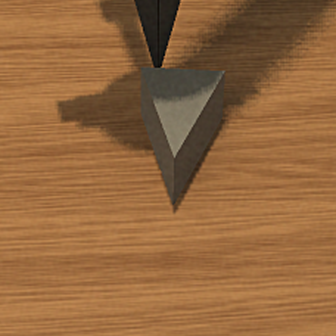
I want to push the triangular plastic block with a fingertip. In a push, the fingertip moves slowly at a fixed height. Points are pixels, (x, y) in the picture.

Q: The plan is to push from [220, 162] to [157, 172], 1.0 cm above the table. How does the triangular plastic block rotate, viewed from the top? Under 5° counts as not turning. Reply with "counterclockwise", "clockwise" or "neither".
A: clockwise
